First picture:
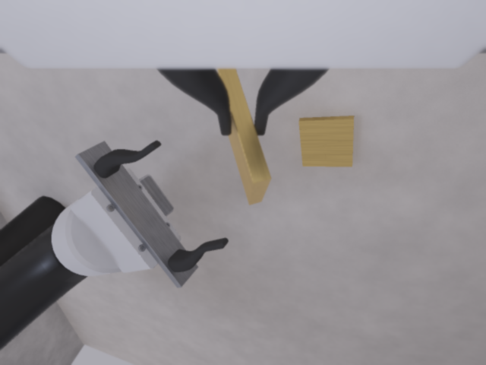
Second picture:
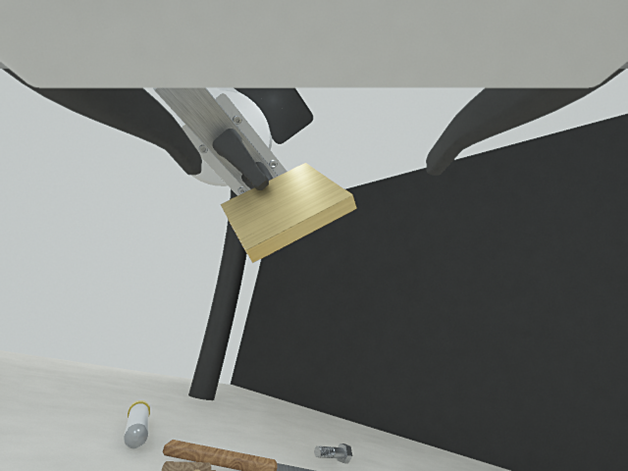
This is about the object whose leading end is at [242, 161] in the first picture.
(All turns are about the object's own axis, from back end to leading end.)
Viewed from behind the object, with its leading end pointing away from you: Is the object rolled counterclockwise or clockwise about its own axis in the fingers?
counterclockwise
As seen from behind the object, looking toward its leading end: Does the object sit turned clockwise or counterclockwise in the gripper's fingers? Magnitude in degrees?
16° counterclockwise
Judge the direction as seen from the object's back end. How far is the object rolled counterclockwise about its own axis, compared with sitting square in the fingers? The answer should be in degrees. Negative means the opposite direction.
16
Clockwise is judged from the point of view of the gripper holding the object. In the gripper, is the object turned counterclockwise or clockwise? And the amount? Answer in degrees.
16° counterclockwise
